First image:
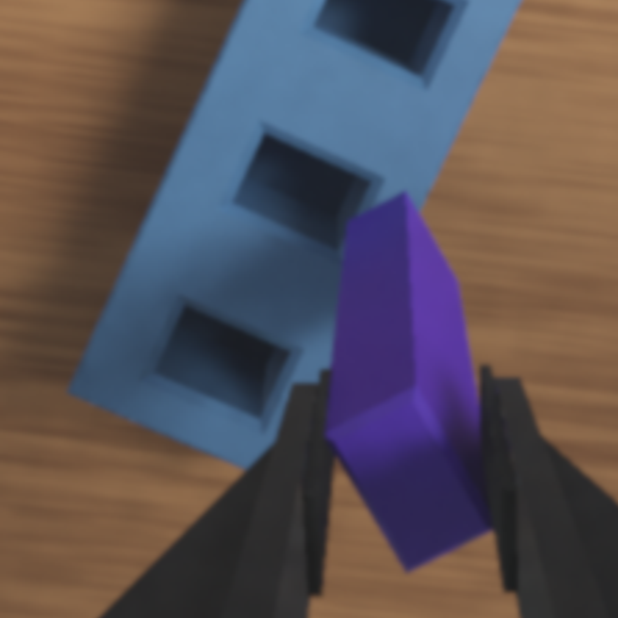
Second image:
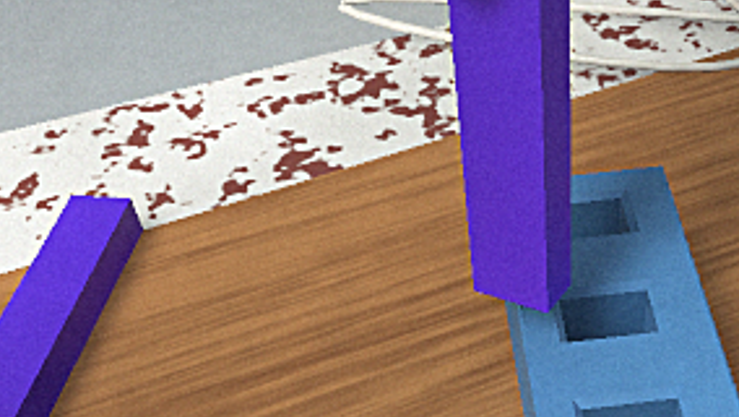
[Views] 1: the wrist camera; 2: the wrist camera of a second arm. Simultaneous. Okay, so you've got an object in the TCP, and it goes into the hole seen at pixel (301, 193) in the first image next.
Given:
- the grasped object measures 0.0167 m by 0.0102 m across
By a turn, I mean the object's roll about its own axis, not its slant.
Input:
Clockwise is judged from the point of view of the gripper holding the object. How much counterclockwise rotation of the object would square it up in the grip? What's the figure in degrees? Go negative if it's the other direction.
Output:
-27.1
